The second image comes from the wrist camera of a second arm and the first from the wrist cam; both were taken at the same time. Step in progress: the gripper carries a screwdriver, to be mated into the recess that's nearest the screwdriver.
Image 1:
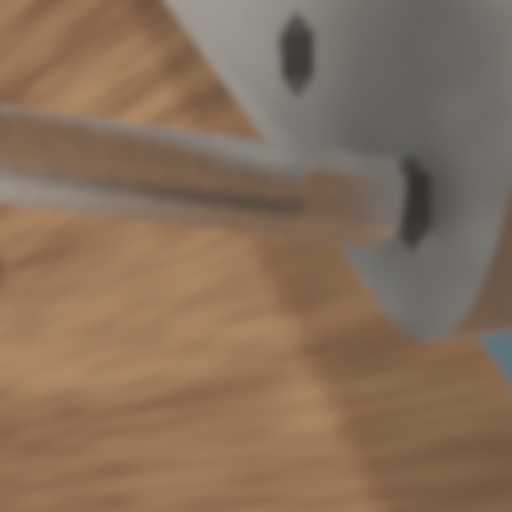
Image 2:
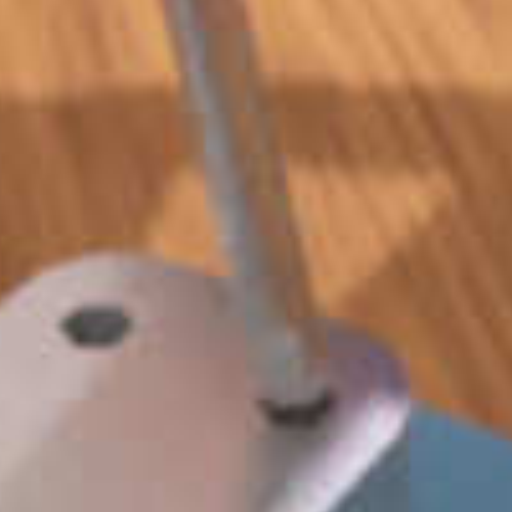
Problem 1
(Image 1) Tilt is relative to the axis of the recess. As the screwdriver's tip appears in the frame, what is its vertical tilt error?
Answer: Tip tilted down

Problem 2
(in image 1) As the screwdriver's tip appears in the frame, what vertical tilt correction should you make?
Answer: Tip tilted up
